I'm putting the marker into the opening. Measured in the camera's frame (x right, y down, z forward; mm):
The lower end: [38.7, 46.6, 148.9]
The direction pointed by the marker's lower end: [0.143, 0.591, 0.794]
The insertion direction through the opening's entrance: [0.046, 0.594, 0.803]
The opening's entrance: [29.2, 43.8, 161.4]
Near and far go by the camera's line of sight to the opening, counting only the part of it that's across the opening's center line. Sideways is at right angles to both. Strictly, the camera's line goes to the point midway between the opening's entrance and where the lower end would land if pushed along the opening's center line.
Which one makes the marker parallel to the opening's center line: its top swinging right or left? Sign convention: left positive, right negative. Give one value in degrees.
-5.1
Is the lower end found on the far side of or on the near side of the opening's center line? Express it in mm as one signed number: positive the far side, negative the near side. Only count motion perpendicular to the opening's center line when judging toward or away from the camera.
-4.4
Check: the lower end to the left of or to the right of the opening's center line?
right
